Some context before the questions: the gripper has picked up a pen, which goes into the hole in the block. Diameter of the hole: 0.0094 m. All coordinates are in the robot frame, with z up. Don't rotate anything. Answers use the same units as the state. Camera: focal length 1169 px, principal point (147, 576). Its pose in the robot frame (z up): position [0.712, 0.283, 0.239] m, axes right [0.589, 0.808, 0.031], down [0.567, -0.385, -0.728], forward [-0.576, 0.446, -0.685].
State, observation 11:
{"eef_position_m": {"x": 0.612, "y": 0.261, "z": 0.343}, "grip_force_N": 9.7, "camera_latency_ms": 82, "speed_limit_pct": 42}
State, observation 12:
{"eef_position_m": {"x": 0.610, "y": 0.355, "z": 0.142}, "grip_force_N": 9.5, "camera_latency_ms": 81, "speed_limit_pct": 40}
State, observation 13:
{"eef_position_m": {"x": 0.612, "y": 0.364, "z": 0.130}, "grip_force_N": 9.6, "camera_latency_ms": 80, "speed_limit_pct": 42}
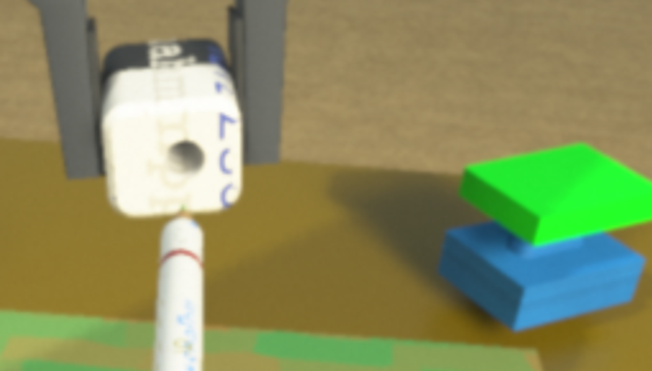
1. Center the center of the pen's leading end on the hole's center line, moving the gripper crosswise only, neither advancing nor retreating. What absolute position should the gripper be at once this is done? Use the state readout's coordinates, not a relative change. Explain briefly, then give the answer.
Now at {"x": 0.612, "y": 0.364, "z": 0.130}
Move by {"x": 0.001, "y": 0.001, "z": 0.001}
x: 0.612 + 0.001 = 0.613
y: 0.364 + 0.001 = 0.365
z: 0.130 + 0.001 = 0.131
So: {"x": 0.613, "y": 0.365, "z": 0.131}
